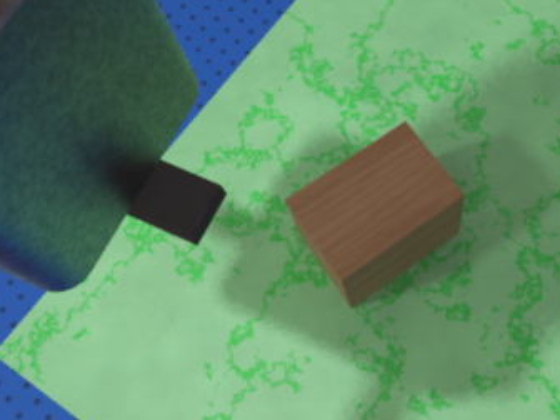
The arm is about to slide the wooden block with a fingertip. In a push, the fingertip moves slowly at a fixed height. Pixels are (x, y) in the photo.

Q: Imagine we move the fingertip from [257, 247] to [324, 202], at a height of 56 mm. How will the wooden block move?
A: It slides, and turns clockwise by about 5° (seen from above).
